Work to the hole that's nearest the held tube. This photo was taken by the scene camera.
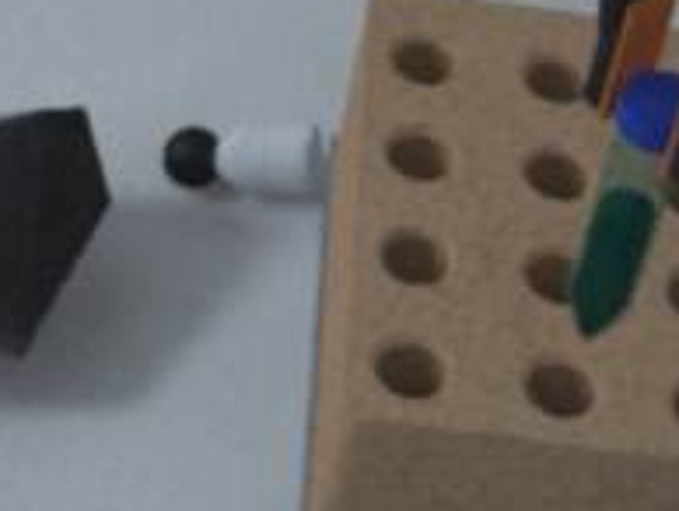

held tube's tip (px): [586, 334]
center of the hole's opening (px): [562, 385]
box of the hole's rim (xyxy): [528, 358, 597, 413]
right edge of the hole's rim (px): [596, 396]
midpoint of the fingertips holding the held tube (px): [653, 136]
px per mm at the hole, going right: 4.6
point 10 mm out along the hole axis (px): [572, 354]
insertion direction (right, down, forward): [-0.21, 0.78, 0.58]
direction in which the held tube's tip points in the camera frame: [-0.21, 0.75, 0.62]
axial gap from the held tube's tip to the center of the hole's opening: 16.0 mm
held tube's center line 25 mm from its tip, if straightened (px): [611, 254]
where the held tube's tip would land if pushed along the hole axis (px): [571, 383]
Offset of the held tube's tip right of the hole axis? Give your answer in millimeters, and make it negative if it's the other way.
+1.7
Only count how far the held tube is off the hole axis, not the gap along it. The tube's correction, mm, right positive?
-1.7 mm
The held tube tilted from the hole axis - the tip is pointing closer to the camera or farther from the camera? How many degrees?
3 deg farther
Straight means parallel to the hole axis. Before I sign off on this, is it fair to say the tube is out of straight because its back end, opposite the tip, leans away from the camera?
No
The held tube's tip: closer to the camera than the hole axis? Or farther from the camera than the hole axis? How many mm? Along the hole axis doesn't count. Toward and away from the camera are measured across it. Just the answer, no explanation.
1.1 mm farther
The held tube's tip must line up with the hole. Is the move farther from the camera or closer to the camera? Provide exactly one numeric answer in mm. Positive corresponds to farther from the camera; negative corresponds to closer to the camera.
-1.1
